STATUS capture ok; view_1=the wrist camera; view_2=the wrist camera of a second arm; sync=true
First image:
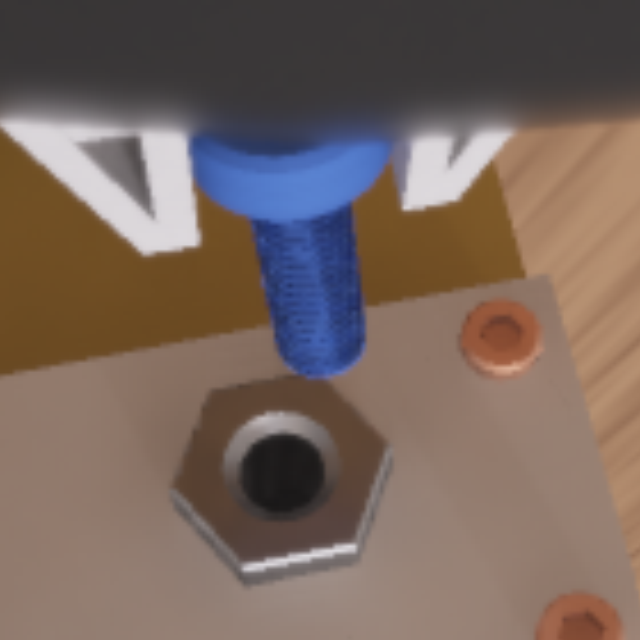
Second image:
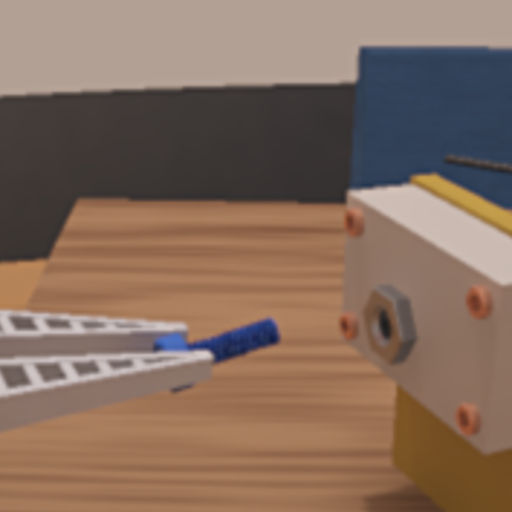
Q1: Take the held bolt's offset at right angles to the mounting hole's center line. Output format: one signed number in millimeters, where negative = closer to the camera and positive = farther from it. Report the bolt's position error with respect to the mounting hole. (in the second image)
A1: 3
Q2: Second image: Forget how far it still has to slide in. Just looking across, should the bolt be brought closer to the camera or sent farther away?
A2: closer
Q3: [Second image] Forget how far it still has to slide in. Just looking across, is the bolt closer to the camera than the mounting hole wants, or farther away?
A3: farther away
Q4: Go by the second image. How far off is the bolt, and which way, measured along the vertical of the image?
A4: 3 mm toward the top
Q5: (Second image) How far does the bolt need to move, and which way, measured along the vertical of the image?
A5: 3 mm toward the bottom
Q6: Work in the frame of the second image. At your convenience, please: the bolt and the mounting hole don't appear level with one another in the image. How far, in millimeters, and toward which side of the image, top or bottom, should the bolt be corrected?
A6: Toward the bottom, 3 mm
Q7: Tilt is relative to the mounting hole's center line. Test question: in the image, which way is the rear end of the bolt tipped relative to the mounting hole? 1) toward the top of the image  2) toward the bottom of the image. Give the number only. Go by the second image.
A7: 2
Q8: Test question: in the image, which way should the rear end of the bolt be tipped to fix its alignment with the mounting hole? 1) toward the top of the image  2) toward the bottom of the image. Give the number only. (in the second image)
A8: 1
